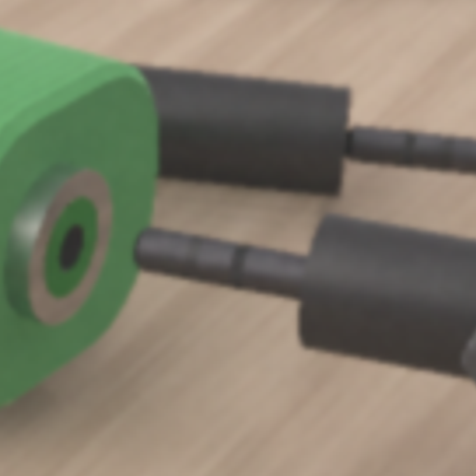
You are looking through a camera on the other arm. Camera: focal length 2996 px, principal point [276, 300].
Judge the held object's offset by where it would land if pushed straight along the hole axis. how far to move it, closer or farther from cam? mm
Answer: closer, 2.5 mm
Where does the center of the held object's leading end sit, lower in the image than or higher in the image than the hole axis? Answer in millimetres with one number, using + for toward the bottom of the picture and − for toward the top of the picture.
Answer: -1.5
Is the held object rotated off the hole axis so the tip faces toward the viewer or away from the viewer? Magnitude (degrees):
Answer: 9° toward
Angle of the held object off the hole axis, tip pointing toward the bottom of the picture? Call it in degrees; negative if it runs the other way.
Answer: 6
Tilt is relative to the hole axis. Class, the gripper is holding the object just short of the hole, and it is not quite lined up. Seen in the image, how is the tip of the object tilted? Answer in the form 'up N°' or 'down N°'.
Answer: down 6°
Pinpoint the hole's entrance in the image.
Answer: [71, 247]
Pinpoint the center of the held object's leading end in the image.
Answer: [138, 247]
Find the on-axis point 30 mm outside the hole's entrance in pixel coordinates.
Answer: [433, 357]
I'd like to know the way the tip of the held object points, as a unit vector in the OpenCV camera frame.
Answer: [-0.96, -0.18, 0.23]
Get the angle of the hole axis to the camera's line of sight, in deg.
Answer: 63
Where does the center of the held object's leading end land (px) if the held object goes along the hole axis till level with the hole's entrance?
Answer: [90, 233]
